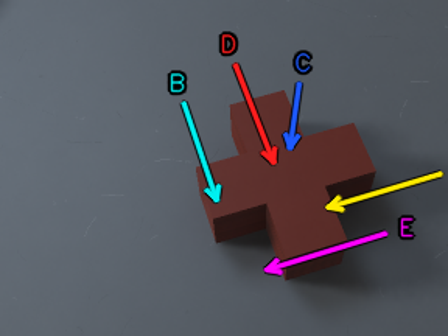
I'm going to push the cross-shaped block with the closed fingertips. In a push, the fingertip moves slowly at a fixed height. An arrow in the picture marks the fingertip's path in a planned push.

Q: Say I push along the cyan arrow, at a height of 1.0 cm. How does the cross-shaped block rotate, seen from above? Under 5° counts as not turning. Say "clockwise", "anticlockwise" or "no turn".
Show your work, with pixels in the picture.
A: The push goes from (183, 103) to (216, 199).
In the picture, it goes mostly down.
The center of mass is at (284, 183).
The push's line passes left of the center of mass.
Pushing down, left of the center of mass, turns it counterclockwise.
Answer: anticlockwise
